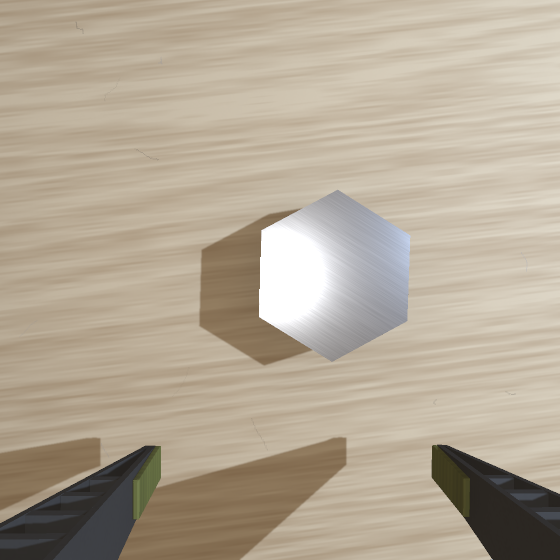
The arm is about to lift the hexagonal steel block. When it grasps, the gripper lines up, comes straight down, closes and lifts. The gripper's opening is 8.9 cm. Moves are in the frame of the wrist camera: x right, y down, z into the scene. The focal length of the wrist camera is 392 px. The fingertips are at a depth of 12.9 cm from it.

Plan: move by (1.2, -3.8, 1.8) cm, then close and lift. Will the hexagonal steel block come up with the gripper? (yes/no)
no
